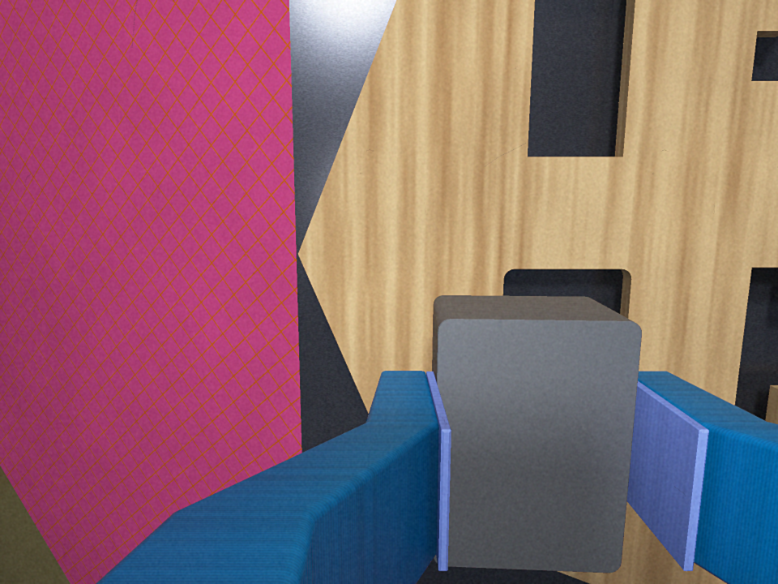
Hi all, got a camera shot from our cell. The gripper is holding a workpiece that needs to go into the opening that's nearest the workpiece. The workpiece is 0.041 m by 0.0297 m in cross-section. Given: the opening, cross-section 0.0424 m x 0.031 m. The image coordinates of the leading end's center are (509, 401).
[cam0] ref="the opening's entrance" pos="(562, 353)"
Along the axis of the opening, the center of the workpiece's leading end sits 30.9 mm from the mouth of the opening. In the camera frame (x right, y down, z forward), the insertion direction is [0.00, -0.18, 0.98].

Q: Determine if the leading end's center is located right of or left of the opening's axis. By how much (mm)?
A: Left, 20.6 mm
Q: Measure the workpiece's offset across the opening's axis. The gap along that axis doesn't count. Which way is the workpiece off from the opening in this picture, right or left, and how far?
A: Left, 20.6 mm
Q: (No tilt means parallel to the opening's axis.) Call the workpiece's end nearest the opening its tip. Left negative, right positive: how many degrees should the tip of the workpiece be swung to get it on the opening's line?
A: -3.4°
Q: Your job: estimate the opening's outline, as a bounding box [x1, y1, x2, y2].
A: [497, 268, 632, 433]
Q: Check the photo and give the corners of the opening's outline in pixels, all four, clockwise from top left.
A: (504, 268), (632, 269), (618, 433), (497, 433)
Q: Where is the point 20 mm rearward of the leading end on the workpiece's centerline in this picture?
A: (531, 448)
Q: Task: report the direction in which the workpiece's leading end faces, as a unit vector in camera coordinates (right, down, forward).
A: [0.06, -0.18, 0.98]
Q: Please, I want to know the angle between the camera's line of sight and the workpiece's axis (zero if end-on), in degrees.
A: 23.0°
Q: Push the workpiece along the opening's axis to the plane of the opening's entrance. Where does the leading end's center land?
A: (480, 355)
